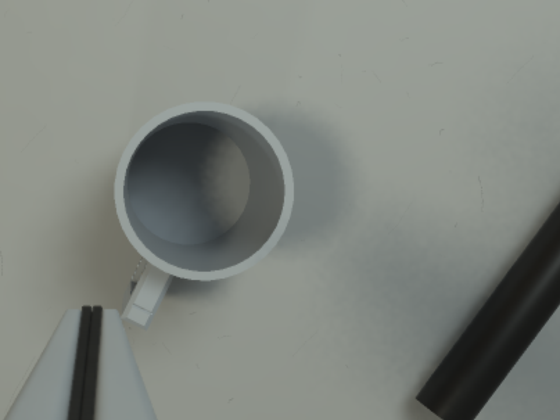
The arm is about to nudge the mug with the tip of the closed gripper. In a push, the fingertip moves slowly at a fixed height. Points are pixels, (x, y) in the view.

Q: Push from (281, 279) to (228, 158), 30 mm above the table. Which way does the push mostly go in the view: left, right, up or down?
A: up

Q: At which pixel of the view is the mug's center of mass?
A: (187, 198)

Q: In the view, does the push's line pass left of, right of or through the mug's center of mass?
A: Right of it

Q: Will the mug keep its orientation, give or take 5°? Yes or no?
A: No
